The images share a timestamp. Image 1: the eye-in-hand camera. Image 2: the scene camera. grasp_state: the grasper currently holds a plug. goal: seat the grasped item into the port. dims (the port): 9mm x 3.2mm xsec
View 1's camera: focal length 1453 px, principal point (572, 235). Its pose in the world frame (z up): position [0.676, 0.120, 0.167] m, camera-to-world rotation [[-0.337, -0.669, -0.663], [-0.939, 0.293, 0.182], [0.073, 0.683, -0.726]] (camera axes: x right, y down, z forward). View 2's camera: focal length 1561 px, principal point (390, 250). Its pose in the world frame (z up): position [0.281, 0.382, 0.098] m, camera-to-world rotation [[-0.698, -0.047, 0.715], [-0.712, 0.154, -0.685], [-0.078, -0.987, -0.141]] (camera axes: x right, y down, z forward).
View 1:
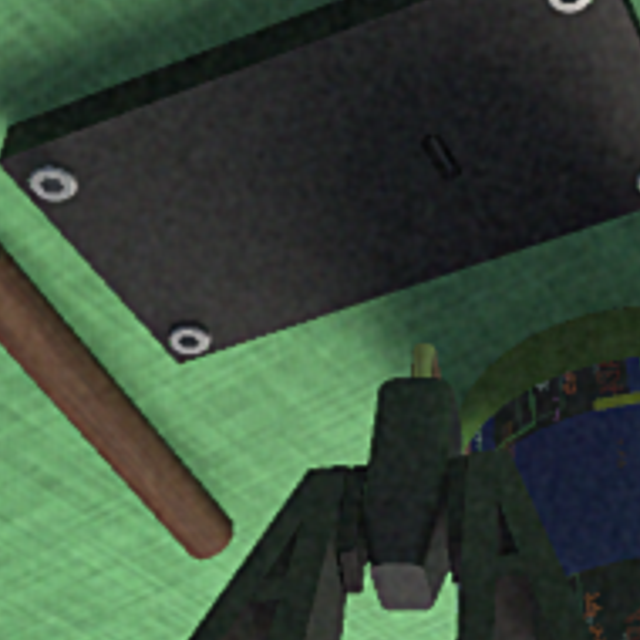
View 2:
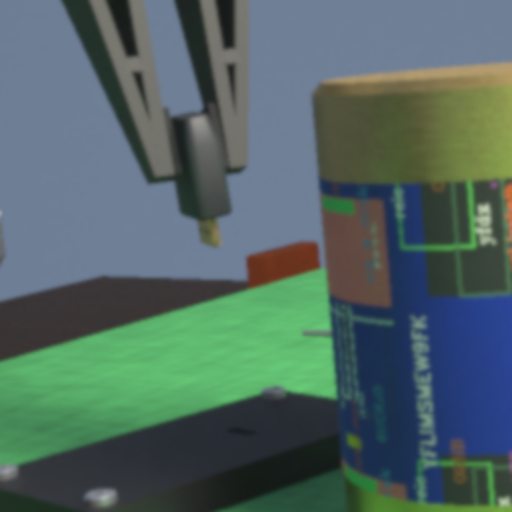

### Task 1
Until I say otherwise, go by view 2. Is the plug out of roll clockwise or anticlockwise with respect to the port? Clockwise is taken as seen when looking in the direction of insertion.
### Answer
Clockwise

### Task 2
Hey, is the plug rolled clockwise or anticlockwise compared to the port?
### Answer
Clockwise

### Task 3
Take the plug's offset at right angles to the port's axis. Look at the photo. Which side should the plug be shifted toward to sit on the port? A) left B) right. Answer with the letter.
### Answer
B

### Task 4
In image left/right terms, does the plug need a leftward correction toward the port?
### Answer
No

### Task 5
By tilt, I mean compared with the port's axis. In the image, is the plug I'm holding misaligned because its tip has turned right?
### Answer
Yes

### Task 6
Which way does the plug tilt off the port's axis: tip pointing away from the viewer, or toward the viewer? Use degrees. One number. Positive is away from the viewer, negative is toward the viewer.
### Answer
5.4

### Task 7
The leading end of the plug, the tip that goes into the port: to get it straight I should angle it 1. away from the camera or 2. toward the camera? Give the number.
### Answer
2

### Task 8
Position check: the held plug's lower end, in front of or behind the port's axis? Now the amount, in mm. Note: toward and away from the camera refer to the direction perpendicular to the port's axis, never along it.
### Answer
3.7 mm behind

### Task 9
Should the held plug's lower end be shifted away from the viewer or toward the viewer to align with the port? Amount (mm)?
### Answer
3.7 mm toward
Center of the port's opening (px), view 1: (441, 157)
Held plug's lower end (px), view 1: (427, 363)
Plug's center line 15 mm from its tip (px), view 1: (415, 471)
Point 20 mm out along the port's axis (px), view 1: (442, 255)
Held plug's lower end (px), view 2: (211, 244)
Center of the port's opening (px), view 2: (241, 431)
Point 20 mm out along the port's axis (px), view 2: (233, 345)
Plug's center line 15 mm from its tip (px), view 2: (200, 179)
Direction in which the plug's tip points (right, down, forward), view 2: [0.14, 0.96, 0.24]
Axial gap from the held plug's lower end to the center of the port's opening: 42.7 mm
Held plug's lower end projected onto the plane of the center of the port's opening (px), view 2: (228, 428)
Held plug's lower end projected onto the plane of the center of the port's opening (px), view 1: (427, 133)

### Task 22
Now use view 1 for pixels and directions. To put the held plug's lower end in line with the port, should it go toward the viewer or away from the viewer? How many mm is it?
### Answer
4.3 mm away

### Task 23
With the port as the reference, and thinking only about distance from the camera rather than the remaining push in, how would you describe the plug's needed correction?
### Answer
Further from the camera
